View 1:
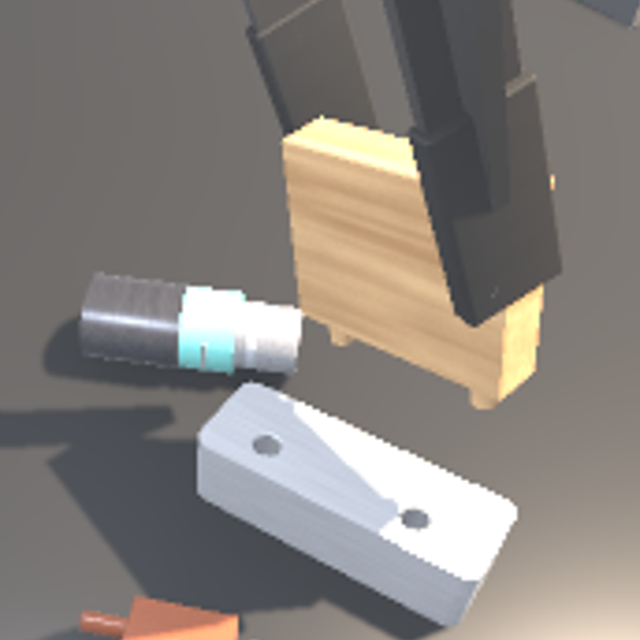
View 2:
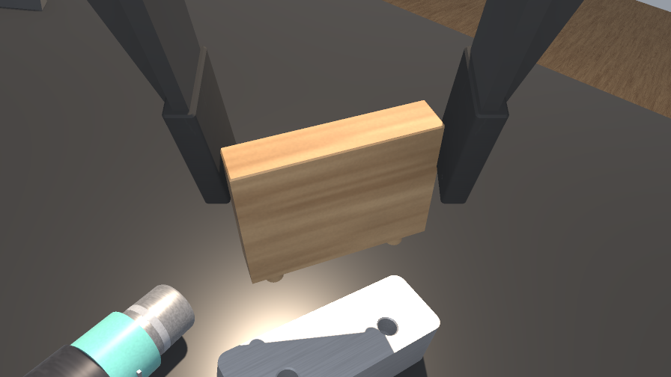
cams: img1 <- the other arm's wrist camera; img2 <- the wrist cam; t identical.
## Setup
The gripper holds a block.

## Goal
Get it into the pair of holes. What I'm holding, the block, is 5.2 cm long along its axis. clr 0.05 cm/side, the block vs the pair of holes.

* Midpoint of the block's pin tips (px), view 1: (409,369)
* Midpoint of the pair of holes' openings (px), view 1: (339,480)
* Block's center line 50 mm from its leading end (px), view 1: (407,164)
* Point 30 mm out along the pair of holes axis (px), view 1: (357,394)
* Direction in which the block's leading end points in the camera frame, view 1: [0.15, 0.70, 0.70]
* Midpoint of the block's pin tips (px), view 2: (335,256)
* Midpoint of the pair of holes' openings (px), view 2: (341,350)
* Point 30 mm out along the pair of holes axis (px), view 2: (360,294)
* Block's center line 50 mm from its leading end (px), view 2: (335,141)
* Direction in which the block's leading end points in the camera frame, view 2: [0.00, 0.69, 0.73]
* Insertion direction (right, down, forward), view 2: [-0.19, 0.76, 0.62]
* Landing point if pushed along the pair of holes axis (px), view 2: (322,304)
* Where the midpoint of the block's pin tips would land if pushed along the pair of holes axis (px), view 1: (389,442)

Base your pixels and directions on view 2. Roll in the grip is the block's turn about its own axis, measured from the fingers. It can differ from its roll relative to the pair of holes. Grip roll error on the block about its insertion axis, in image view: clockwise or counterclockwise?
counterclockwise

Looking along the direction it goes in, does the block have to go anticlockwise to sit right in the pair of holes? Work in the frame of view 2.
Yes

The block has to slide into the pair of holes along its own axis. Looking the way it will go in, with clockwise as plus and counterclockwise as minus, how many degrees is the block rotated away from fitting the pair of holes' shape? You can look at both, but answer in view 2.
+14°

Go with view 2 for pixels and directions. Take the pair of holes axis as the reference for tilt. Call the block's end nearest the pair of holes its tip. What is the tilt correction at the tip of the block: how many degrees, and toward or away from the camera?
10° toward the camera

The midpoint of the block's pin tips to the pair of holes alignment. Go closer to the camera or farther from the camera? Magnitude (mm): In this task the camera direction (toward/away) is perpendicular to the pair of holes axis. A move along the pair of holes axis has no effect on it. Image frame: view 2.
Closer, 15.8 mm

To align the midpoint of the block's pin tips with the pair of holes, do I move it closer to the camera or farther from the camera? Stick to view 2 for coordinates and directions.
Closer

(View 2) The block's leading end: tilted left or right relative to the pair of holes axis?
Right

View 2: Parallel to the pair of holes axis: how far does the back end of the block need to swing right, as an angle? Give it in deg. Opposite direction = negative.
+8
